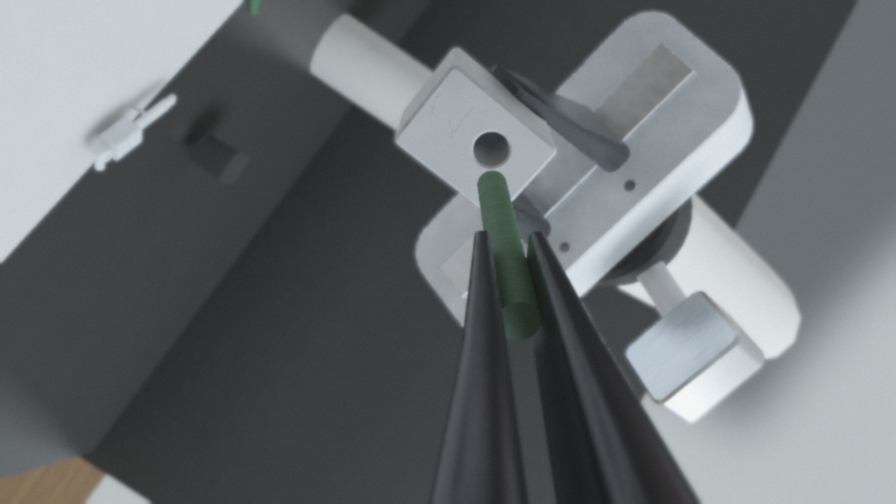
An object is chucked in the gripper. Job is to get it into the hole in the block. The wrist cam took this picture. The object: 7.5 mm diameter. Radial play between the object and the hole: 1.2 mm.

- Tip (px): (491, 184)
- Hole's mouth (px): (491, 149)
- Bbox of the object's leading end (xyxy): [477, 170, 506, 198]
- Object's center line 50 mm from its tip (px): (510, 276)
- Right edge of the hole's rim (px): (509, 147)
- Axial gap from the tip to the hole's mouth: 15.7 mm
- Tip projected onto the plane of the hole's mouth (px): (490, 164)
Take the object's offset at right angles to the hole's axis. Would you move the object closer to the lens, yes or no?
Yes
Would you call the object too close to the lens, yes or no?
No
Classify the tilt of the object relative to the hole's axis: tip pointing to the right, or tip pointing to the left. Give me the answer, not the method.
Left
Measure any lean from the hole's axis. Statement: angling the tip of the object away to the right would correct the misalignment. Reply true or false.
true
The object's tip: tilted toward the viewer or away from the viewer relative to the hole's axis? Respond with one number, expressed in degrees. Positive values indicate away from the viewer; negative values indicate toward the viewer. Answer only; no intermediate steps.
0
